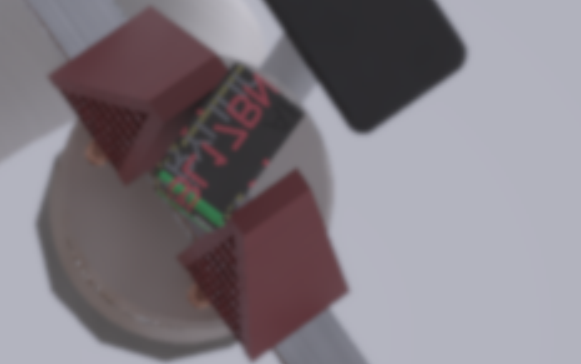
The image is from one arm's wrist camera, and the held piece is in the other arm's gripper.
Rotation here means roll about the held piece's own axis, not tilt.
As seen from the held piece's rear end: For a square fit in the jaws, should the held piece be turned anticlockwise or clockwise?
Anticlockwise
